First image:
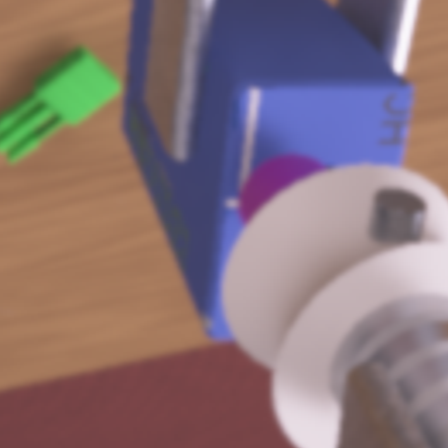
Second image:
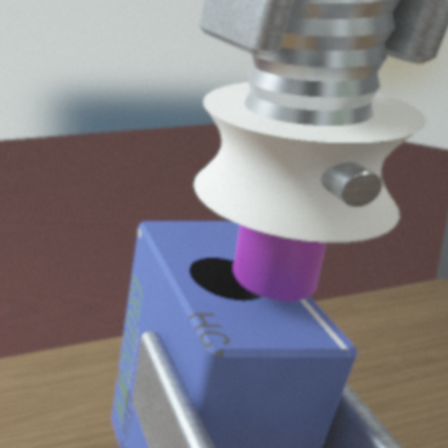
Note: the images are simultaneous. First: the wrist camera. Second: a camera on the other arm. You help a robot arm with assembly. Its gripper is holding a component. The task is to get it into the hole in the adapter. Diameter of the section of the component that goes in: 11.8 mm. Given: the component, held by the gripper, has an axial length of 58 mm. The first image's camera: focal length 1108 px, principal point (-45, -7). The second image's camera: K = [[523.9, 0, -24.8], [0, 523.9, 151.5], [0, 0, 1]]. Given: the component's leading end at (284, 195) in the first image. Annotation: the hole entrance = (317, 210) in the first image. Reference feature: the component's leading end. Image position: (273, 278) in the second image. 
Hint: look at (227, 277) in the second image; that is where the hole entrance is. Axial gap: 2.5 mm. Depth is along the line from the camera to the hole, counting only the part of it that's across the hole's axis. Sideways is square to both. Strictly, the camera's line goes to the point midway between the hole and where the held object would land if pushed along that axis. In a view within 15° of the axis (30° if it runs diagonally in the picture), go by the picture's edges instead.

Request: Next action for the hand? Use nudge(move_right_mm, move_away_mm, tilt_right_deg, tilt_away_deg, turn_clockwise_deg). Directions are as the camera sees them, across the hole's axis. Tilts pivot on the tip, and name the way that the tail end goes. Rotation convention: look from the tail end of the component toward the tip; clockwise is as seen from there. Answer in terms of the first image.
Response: nudge(2.4, 6.1, -3, -2, 0)
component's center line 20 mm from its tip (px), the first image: (362, 300)
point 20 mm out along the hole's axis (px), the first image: (385, 313)
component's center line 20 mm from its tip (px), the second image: (293, 167)
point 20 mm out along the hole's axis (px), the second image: (251, 172)
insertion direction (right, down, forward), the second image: [0.00, 0.92, 0.40]
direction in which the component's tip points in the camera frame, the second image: [0.07, 0.92, 0.39]
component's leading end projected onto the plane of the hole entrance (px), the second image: (269, 291)
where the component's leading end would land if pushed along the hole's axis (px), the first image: (277, 184)
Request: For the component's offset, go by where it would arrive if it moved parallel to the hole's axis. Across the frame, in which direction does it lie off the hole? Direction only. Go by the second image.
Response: right
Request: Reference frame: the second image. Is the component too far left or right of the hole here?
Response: right
